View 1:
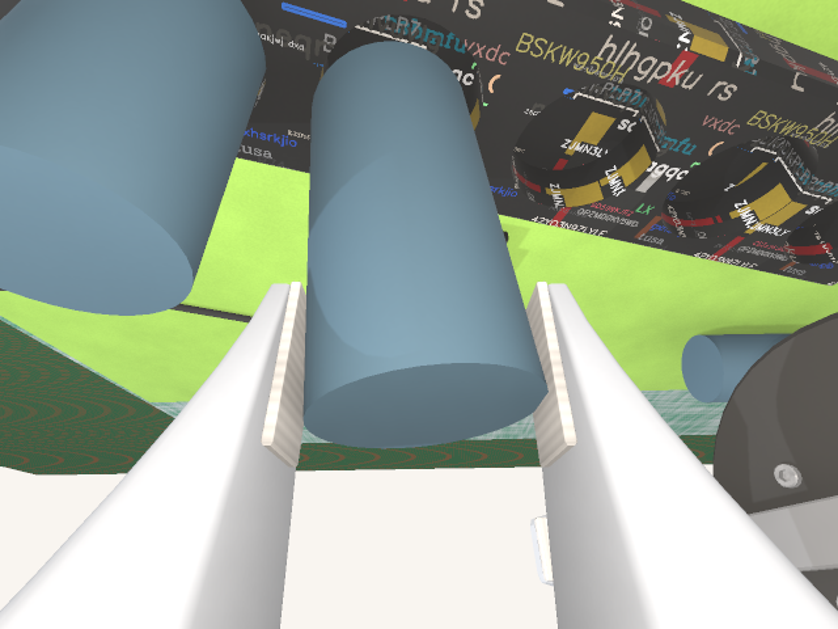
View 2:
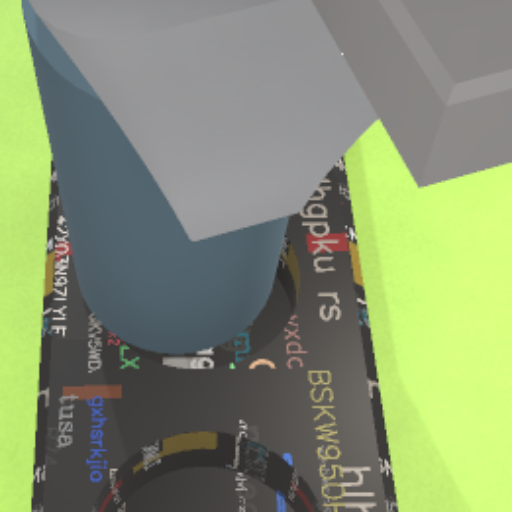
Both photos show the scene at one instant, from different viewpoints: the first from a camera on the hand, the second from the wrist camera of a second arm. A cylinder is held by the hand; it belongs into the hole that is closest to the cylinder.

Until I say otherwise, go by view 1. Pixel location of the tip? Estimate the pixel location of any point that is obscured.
(390, 122)
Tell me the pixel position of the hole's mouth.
(401, 105)
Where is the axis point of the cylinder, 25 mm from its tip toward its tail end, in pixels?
(401, 210)
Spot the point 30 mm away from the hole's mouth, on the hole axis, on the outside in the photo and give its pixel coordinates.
(397, 212)
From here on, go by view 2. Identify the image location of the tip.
(175, 260)
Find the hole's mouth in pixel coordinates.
(195, 275)
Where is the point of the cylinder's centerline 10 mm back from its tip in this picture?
(175, 230)
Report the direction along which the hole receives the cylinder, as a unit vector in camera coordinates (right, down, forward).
[0.06, 0.53, 0.84]
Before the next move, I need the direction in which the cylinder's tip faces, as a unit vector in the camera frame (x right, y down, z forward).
[0.03, 0.44, 0.90]
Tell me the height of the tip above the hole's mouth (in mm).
1.9
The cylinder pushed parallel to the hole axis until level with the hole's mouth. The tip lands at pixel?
(175, 266)
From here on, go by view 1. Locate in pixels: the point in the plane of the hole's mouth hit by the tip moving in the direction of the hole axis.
(390, 117)
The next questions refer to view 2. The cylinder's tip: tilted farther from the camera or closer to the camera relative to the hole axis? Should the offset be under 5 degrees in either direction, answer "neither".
farther
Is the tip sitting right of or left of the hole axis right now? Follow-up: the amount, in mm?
3.1 mm left
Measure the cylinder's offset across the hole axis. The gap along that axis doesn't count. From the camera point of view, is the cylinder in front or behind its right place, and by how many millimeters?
Behind, 1.6 mm
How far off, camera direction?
1.6 mm too far from the camera.
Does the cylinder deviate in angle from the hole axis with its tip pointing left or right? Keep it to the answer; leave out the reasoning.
left
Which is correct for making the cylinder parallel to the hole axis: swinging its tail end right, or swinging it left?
left
